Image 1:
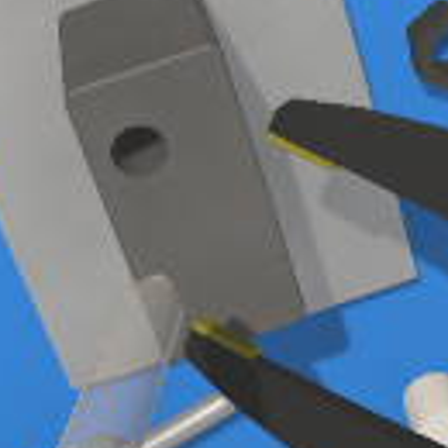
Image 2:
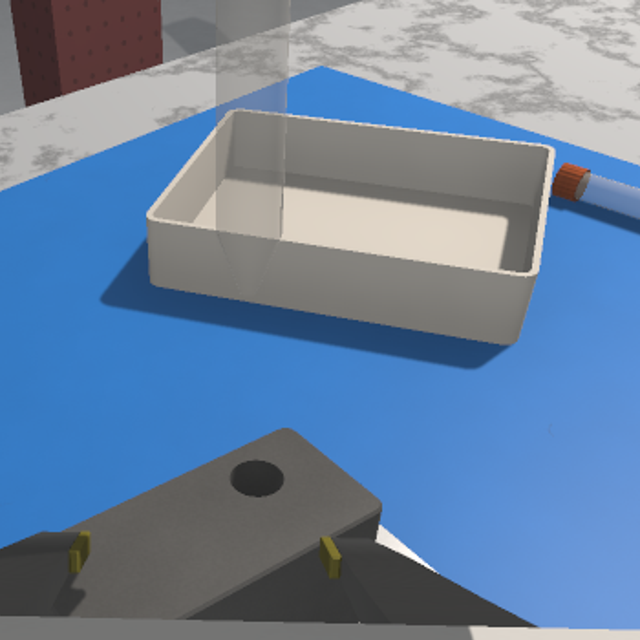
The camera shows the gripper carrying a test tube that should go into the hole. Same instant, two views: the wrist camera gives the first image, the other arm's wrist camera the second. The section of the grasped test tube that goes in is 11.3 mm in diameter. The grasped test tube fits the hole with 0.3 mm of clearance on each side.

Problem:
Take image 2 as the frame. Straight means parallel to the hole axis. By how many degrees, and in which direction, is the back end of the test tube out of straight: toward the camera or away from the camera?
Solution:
16°, away from the camera

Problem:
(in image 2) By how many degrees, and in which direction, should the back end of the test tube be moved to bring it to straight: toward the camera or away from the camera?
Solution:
16°, toward the camera

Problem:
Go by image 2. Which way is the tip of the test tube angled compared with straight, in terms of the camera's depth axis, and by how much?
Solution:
Toward the camera, 16°

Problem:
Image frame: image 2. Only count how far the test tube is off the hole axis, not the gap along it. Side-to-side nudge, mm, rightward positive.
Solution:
3 mm

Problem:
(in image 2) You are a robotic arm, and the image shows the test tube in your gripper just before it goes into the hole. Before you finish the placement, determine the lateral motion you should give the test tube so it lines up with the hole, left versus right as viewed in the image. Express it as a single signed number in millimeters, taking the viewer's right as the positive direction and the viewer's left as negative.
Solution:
+3 mm

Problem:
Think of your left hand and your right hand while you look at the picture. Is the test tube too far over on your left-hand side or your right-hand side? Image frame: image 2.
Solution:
It's too far over on the left-hand side.

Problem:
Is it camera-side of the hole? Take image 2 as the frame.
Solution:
Yes.

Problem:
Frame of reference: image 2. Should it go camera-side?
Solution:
No.
